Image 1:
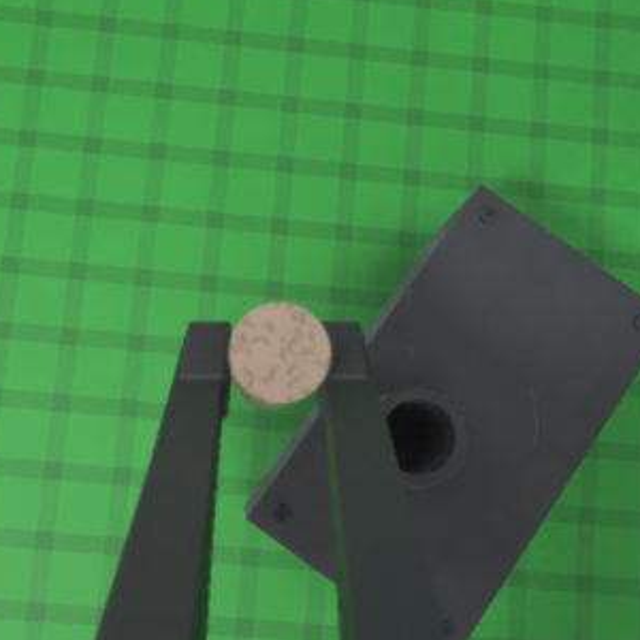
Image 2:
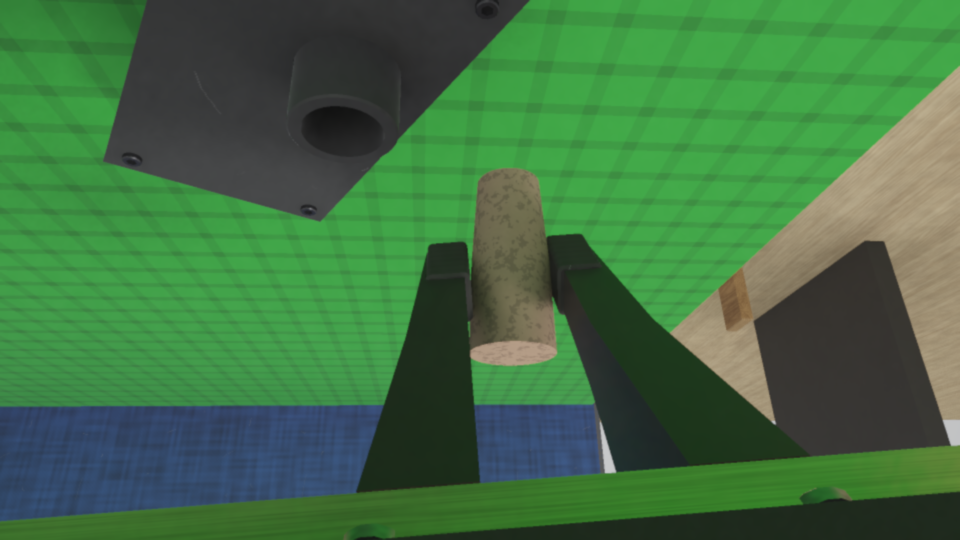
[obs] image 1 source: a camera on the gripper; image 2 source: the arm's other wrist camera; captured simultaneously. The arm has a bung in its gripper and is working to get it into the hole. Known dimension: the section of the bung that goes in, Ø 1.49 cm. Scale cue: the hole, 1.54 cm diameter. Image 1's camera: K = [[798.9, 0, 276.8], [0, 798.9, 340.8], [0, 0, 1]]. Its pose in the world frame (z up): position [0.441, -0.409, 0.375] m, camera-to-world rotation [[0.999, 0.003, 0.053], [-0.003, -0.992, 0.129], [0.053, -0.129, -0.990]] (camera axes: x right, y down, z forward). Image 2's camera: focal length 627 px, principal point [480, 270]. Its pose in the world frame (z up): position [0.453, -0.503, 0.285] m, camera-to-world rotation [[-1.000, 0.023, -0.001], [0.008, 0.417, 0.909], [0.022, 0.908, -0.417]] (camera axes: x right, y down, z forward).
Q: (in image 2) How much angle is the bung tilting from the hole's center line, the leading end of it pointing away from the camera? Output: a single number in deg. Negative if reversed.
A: -1
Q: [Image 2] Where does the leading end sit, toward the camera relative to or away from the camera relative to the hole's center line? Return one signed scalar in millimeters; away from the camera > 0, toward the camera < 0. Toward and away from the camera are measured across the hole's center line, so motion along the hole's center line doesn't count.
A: 9.0
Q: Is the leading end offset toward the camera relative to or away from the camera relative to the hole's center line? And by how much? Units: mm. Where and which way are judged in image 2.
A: away, 9.0 mm
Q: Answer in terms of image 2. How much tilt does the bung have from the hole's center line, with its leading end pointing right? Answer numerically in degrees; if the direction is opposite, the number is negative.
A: 1
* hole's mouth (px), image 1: [418, 436]
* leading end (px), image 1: [267, 376]
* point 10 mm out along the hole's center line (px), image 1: [430, 436]
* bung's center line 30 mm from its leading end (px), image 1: [277, 356]
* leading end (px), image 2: [508, 184]
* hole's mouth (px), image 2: [343, 132]
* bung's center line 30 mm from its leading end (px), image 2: [512, 326]
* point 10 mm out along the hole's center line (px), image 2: [339, 178]
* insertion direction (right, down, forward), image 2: [-0.02, -0.91, 0.42]
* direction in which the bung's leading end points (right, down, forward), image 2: [-0.01, -0.92, 0.40]
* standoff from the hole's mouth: 4.6 mm
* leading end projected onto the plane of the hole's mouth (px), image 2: [507, 165]
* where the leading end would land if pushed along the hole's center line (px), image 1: [266, 378]
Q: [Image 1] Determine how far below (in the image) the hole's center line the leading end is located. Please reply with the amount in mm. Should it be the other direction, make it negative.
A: -11.8
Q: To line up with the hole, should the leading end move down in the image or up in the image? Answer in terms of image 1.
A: down
